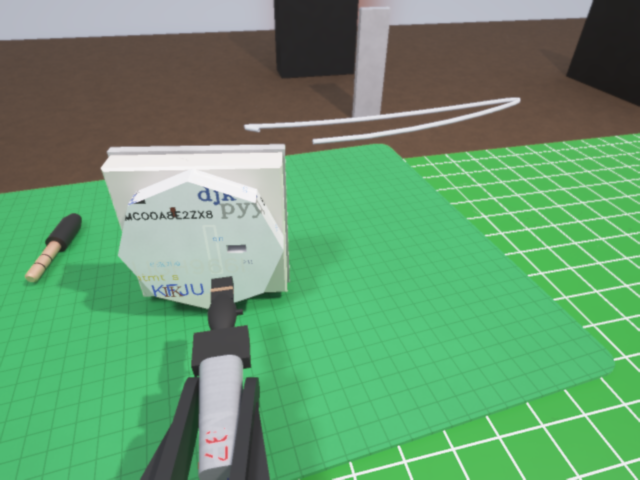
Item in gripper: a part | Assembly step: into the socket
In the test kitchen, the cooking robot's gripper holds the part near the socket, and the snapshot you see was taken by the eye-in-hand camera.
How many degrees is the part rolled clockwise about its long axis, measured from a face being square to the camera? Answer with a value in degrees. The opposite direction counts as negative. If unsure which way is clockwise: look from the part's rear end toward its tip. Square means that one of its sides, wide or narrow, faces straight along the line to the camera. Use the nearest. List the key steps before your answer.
Across its tip, its midline runs from (212, 282) to (232, 279)
Square to the camera, that would run from (212, 280) to (232, 280)
So it's rolled about 10° counterclockwise
Final answer: -10
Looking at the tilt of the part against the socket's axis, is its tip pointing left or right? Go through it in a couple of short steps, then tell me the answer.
Tip at (222, 280)
50 mm back along its center line: (221, 390)
If it were straight, that would be at (203, 392)
The difference has a component of 17.6 px right
At about 3.32 px/mm, that's 17.6 / 3.32 = 5.3 mm
Its rear end leans asin(5.3 / 50) = 6° that way, so its tip points left
Final answer: left
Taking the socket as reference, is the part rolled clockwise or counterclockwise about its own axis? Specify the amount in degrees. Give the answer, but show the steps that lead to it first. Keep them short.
Across its tip, its midline runs from (212, 282) to (232, 279)
Matched to the socket, that would run from (212, 281) to (232, 279)
So it's rolled about 2° counterclockwise
Final answer: counterclockwise, 2 deg
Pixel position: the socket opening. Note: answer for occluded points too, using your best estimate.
(236, 248)
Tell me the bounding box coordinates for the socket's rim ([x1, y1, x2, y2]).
[226, 244, 246, 252]
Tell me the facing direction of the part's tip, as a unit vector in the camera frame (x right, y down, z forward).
[-0.17, -0.59, 0.79]
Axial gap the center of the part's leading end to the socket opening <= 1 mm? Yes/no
no
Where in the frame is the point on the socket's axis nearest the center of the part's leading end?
(231, 283)
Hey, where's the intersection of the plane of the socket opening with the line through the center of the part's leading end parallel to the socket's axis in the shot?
(228, 246)
